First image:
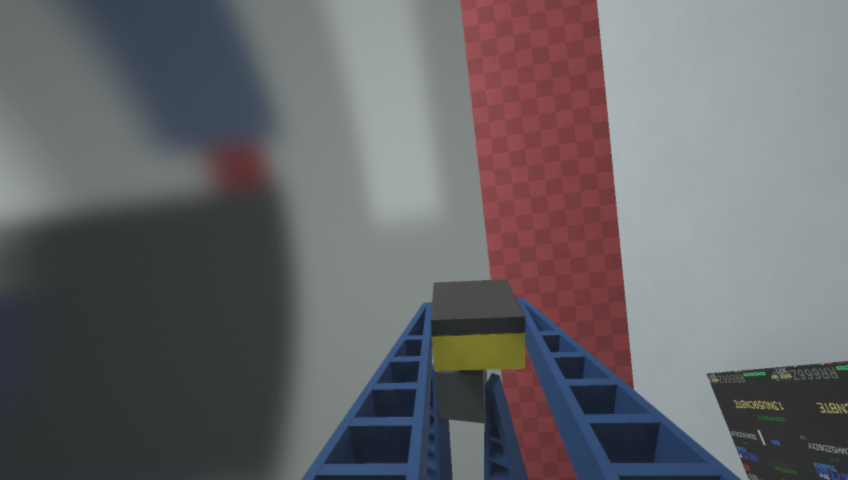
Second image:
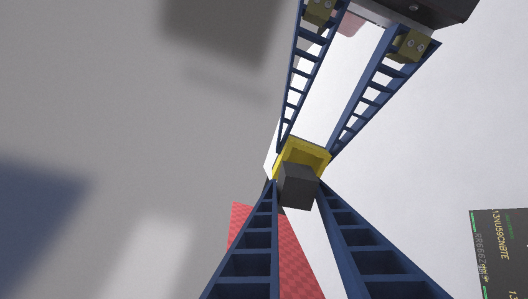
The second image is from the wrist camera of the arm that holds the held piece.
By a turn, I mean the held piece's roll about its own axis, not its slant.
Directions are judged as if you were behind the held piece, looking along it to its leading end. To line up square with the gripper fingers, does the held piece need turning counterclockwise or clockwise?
Counterclockwise
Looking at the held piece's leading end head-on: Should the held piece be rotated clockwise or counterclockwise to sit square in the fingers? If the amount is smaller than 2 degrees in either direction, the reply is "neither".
Clockwise
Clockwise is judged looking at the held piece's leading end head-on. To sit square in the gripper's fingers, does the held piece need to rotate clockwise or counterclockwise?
Clockwise
